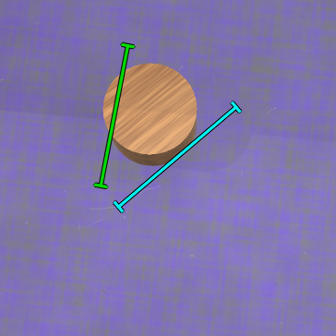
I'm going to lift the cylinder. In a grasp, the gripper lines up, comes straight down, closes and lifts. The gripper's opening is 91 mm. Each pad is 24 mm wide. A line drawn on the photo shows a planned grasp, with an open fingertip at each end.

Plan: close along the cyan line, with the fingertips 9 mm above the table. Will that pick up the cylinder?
No.
